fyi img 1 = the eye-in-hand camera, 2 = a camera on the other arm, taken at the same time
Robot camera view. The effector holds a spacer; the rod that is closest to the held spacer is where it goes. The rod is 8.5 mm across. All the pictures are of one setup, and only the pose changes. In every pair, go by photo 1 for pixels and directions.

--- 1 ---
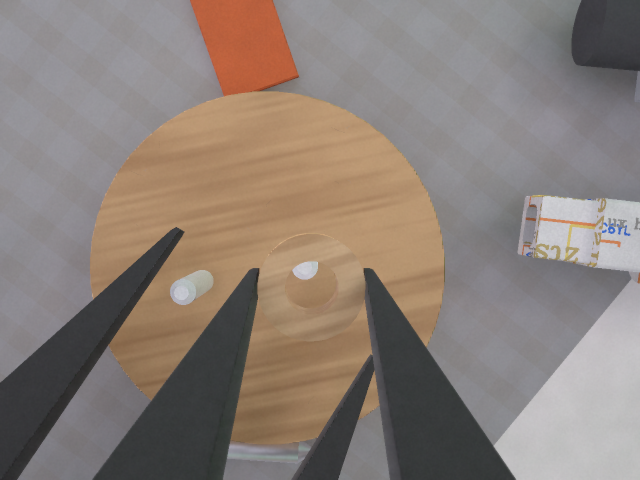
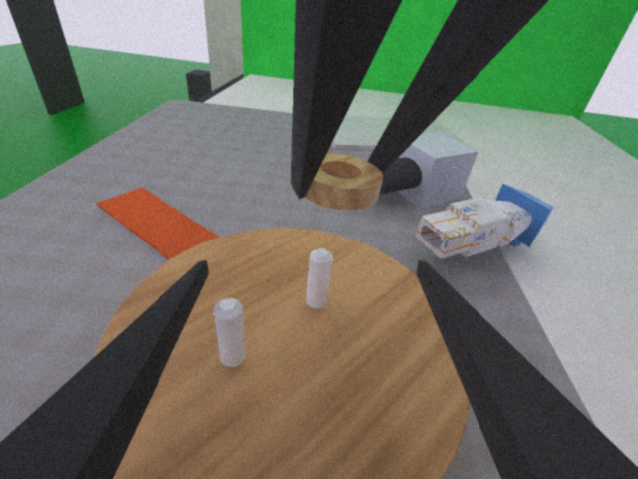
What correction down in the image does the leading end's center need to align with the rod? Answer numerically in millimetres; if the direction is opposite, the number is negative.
-1.2
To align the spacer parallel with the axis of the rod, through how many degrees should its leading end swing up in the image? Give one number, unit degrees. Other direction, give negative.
0
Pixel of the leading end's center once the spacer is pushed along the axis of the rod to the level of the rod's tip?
(312, 270)
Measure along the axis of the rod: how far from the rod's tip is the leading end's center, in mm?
26.2 mm

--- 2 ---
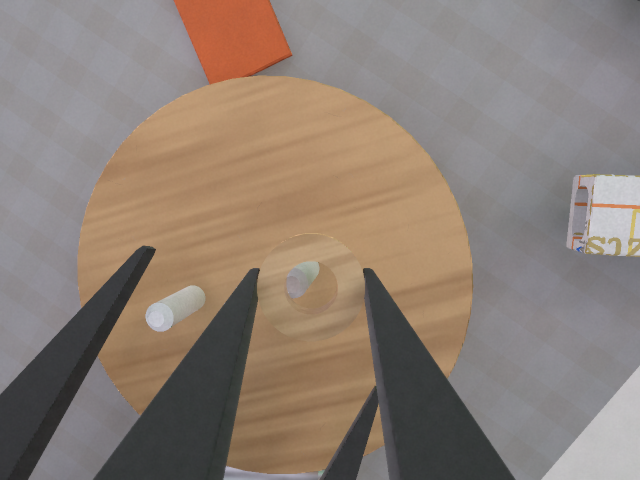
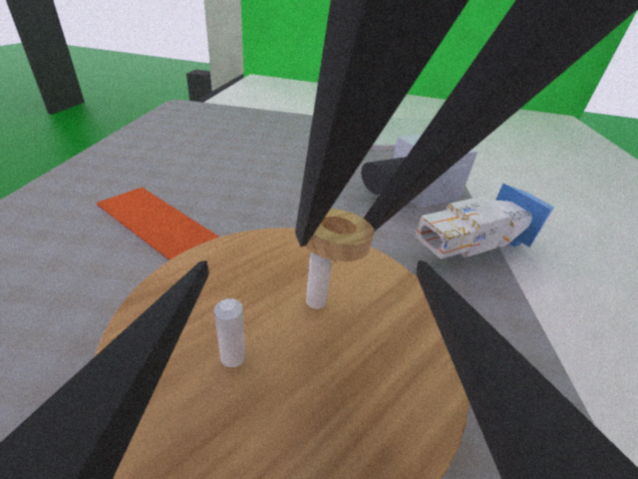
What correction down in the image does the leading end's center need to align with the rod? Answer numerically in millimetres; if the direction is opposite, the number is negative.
+0.9
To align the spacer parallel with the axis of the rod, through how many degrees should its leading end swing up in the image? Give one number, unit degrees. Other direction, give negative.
+3
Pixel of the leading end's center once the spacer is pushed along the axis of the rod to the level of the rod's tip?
(313, 281)
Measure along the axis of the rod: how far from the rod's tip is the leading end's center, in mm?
2.6 mm

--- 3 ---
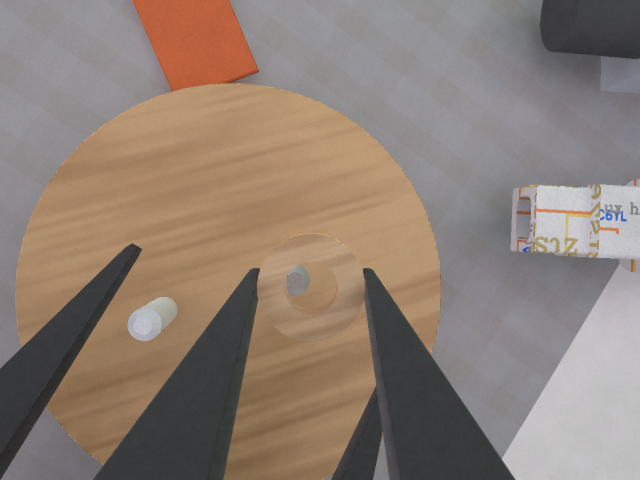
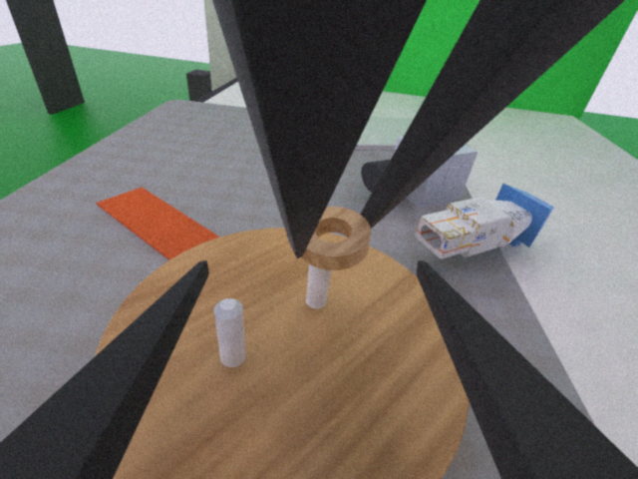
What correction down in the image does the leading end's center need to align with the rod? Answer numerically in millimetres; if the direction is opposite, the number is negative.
-0.5
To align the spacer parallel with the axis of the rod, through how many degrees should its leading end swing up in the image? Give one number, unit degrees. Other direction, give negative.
-3
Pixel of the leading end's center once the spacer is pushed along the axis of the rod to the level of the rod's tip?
(310, 282)
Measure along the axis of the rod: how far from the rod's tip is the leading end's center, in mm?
2.9 mm

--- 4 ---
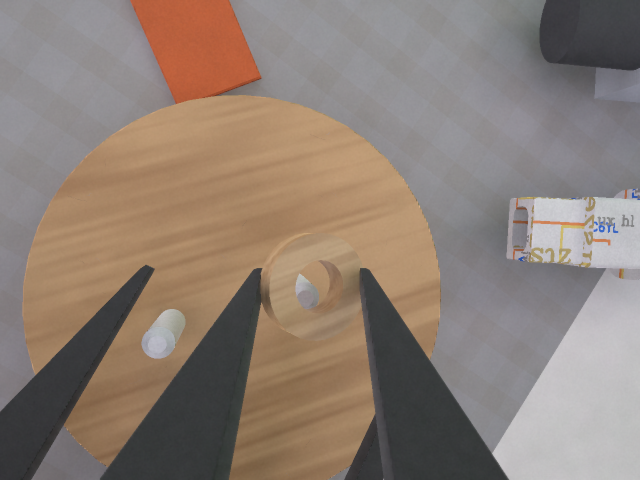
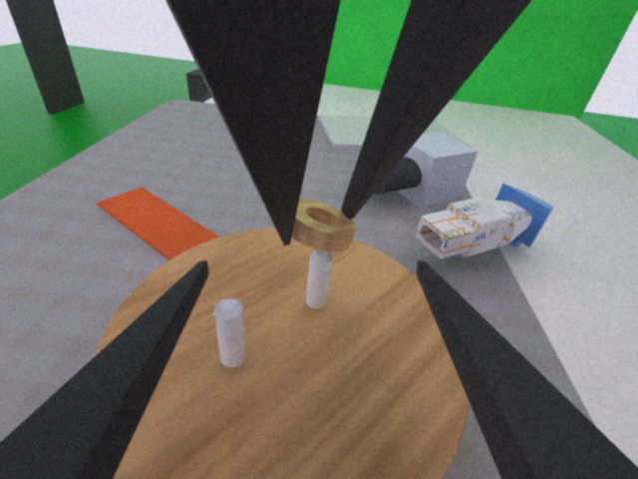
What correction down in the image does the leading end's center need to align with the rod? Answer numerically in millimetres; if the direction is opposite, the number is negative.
+4.9
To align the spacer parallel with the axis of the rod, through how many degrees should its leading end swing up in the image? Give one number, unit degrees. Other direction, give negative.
+1
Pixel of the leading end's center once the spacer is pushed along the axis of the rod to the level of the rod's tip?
(304, 280)
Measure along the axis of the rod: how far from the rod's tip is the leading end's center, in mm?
5.6 mm
